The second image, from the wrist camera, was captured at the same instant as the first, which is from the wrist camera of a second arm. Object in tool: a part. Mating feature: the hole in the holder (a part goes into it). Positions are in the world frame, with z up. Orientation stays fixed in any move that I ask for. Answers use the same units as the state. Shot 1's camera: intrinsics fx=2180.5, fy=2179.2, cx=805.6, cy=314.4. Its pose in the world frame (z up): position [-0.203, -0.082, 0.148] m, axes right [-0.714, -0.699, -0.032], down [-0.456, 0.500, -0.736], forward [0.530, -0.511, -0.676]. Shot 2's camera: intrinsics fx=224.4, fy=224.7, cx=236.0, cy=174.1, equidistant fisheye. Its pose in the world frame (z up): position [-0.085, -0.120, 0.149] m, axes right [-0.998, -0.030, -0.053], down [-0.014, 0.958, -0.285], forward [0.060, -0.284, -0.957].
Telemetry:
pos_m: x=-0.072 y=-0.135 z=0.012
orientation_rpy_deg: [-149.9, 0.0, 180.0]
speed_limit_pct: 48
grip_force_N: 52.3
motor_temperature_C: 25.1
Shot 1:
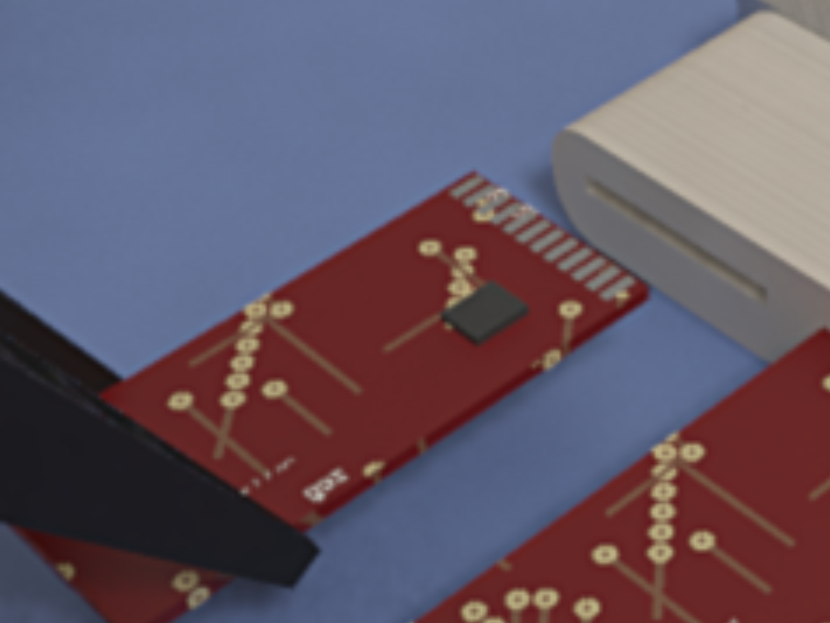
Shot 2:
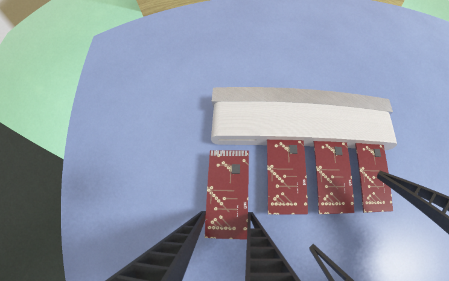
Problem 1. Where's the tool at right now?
x=-0.072 y=-0.135 z=0.012
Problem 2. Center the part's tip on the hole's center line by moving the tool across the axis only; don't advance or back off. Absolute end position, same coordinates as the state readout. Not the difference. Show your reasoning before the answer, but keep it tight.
Now at x=-0.072 y=-0.135 z=0.012
Move by x=-0.005 y=0.000 z=-0.004
x: -0.072 - 0.005 = -0.077
y: -0.135 + 0.000 = -0.135
z: 0.012 - 0.004 = 0.008
Answer: x=-0.077 y=-0.135 z=0.008
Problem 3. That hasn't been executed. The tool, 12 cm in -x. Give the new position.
x=-0.192 y=-0.135 z=0.012
